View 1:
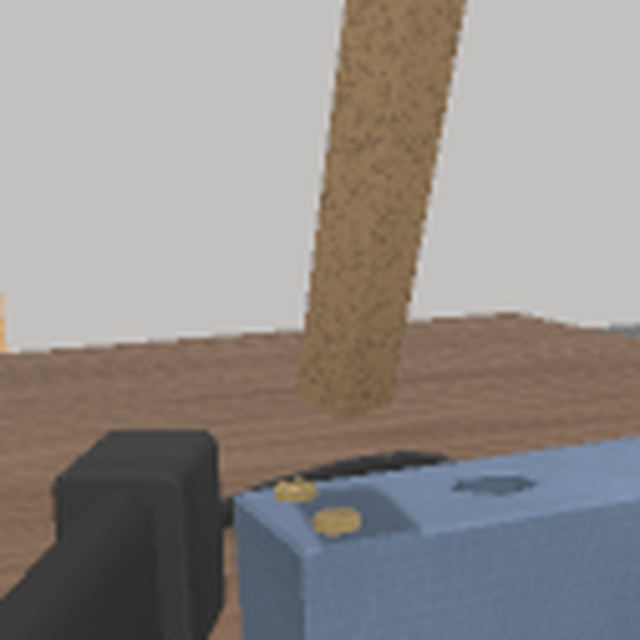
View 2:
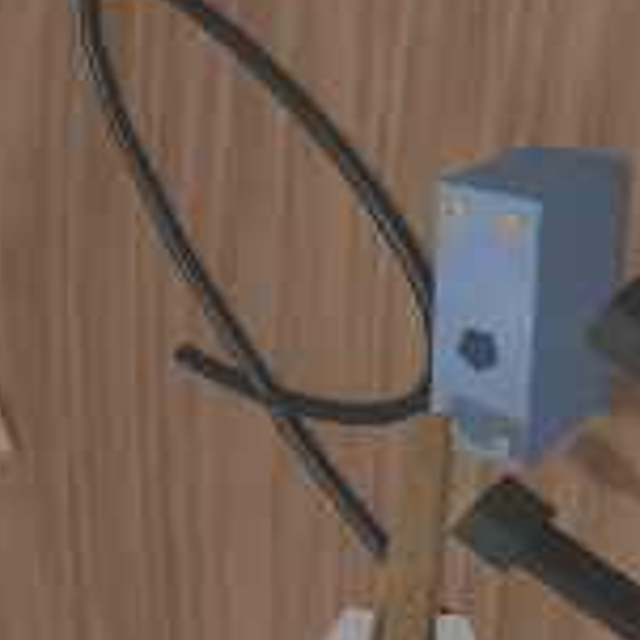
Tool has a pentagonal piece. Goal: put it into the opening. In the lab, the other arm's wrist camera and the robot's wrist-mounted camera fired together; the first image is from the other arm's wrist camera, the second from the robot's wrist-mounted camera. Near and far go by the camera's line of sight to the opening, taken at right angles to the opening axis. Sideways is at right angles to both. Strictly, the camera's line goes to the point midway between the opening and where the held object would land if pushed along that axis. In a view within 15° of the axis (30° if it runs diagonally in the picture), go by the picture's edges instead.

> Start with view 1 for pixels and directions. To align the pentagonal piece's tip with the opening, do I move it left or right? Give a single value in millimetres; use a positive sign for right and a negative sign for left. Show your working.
Tip at (343, 389), opening at (494, 482)
Gap along the axis ≈ 11.6 mm
Pushed straight in, it lands at (348, 494)
Its miss has a component of 146.1 px left
Scale that way ≈ 9.04 px/mm
Offset = 146.1 / 9.04 = 16.2 mm
So: 16.2
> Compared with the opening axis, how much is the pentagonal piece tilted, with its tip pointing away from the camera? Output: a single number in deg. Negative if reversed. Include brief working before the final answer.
If it were straight, the pentagonal piece would be seen about 80° from end-on
It's seen about 52° from end-on
Its tail end leans 80 - 52 = 28° towards the camera, so its tip points away from the camera
So: 28
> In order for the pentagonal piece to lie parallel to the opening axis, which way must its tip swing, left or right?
right
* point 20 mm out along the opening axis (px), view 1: (489, 303)
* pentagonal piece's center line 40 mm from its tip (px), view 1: (398, 32)
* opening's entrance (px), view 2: (477, 350)
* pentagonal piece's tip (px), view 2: (430, 429)
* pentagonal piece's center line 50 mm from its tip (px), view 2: (414, 559)
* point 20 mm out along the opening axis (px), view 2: (425, 382)
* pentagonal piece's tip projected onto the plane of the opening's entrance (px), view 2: (459, 410)
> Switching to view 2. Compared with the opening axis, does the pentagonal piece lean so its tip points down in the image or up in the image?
up
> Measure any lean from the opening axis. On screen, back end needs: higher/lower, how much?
Higher, 20°
